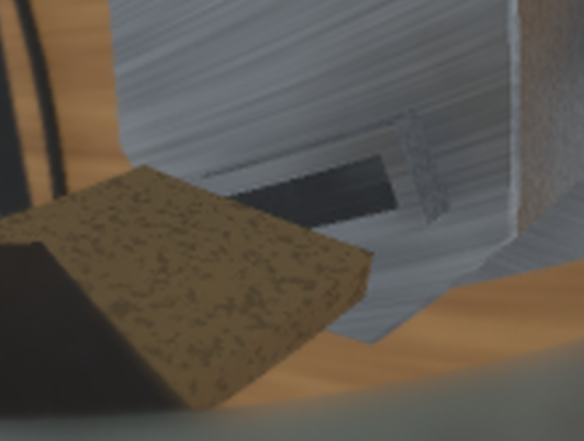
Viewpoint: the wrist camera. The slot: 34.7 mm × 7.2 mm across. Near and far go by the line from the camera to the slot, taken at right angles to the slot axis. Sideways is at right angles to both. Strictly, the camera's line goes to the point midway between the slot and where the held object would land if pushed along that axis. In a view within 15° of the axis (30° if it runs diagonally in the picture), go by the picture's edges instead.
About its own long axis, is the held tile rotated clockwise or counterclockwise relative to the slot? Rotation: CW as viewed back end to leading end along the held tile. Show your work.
Across its leading end, its midline runs from (143, 184) to (370, 274)
Matched to the slot, that would run from (151, 250) to (363, 197)
So it's rolled about 32° clockwise
So: clockwise
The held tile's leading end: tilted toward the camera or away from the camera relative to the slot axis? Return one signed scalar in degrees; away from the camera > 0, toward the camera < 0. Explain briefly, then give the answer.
Leading end at (248, 228)
20 mm back along its center line: (134, 289)
If it were straight, that would be at (118, 288)
The difference has a component of 13.1 px toward the camera
At about 5.36 px/mm, that's 13.1 / 5.36 = 2.4 mm
Its back end leans asin(2.4 / 20) = 7° that way, so its leading end points away from the camera
So: 7
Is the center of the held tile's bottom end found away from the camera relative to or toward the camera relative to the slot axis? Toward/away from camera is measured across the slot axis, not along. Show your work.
Leading end at (248, 228), slot at (289, 206)
Gap along the axis ≈ 13.0 mm
Pushed straight in, it lands at (318, 192)
Its miss has a component of 31.9 px toward the camera
Scale that way ≈ 5.54 px/mm
Offset = 31.9 / 5.54 = 5.8 mm
So: toward
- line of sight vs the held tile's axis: 42°
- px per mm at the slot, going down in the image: 7.3
